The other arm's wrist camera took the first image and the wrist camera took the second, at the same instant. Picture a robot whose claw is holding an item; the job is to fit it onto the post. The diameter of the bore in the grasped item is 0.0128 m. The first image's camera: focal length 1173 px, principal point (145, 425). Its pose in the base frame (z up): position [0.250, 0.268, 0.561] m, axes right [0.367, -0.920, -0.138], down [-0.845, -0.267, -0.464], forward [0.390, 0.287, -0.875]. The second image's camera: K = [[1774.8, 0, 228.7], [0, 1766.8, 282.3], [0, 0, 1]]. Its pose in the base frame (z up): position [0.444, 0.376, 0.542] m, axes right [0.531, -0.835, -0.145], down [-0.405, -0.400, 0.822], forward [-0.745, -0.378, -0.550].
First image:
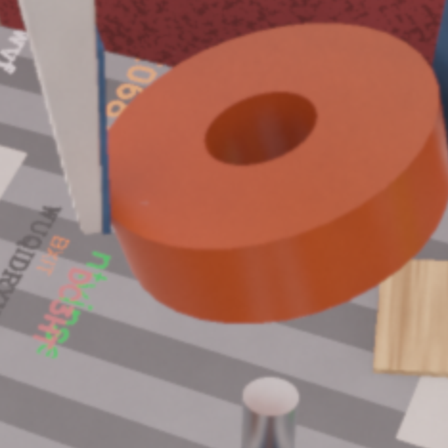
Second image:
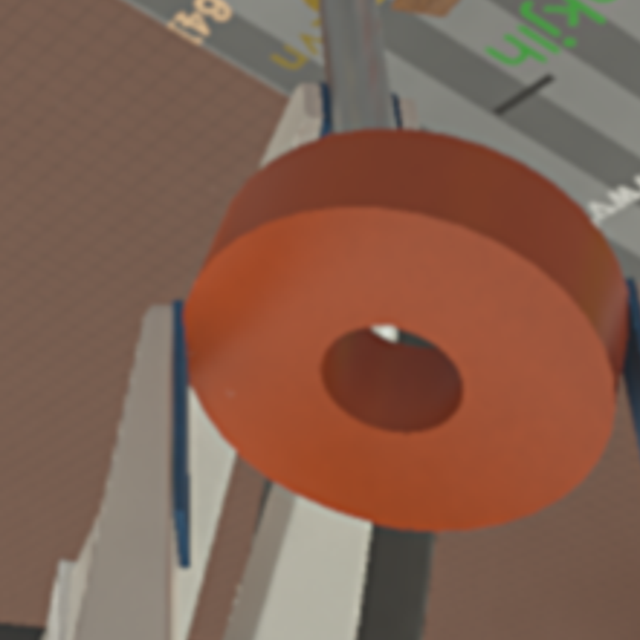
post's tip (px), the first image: (270, 396)
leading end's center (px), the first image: (282, 206)
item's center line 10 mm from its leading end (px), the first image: (263, 138)
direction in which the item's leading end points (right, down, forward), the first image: [0.30, 0.62, 0.72]
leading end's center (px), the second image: (416, 296)
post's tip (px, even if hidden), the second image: (371, 189)
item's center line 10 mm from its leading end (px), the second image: (394, 369)
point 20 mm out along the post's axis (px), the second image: (386, 315)
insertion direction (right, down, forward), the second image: [-0.02, -0.65, 0.76]
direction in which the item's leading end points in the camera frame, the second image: [0.27, -0.64, 0.72]
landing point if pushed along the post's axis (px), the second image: (393, 140)
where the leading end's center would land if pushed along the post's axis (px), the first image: (273, 361)

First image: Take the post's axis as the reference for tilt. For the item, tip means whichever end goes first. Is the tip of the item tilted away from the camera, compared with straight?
Yes

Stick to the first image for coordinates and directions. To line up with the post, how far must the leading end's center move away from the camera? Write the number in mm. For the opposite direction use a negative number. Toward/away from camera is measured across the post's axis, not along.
-6.7

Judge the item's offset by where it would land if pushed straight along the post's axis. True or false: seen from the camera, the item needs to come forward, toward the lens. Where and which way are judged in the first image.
True

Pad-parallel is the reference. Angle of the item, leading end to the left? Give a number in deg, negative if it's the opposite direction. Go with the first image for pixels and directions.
-16
